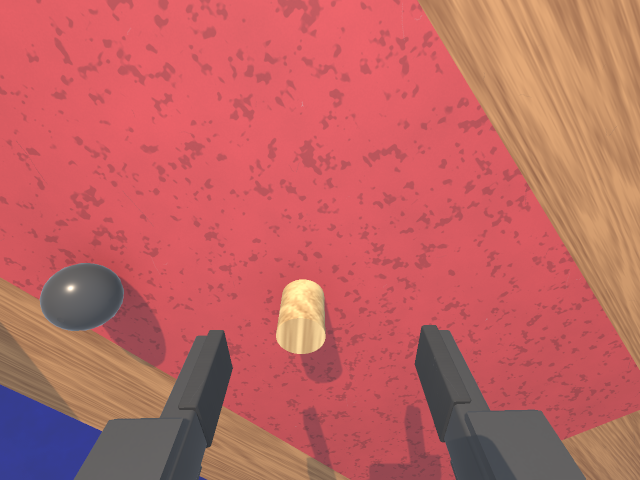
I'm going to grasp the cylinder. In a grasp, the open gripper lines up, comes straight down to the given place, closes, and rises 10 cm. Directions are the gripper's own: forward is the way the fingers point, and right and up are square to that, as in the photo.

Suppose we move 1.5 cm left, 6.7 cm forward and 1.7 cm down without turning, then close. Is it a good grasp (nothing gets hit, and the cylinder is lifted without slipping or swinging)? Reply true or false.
false

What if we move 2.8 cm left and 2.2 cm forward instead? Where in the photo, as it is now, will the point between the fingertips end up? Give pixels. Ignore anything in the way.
(258, 310)

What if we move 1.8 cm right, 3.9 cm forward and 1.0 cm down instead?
(358, 301)

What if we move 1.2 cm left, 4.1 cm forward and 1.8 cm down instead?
(299, 311)

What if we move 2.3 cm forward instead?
(322, 306)

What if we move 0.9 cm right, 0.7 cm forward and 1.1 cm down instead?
(343, 352)

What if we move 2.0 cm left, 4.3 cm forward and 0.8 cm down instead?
(282, 293)

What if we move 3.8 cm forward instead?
(321, 286)

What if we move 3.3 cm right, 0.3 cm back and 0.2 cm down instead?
(410, 356)
